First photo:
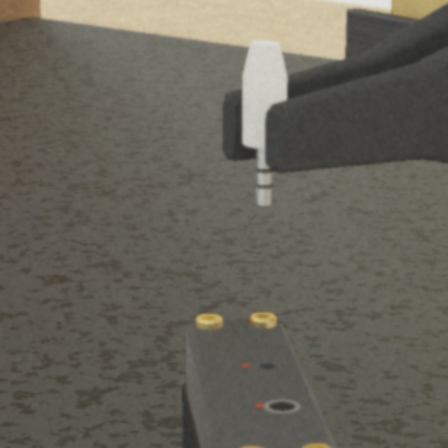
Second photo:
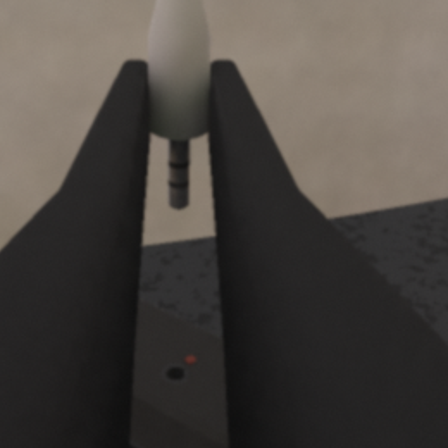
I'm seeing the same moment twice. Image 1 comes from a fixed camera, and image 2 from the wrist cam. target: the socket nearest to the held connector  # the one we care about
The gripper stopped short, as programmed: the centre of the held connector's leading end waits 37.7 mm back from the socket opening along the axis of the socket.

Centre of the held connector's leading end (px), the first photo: (264, 205)
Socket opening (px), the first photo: (266, 366)
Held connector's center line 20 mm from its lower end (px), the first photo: (264, 115)
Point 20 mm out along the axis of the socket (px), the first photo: (267, 282)
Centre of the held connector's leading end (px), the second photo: (178, 206)
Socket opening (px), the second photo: (175, 373)
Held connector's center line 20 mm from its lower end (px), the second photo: (179, 91)
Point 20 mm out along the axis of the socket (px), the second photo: (175, 294)
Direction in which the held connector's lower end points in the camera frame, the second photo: [0.00, 0.92, 0.39]
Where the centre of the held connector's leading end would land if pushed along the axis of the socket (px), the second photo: (178, 370)
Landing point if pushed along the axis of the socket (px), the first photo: (262, 366)

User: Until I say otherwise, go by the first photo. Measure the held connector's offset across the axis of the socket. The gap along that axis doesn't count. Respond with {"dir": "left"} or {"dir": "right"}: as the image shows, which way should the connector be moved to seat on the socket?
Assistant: {"dir": "right"}

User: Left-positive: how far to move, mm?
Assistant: -1.0 mm

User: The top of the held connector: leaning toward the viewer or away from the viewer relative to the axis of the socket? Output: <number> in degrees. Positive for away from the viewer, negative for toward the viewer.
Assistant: 0
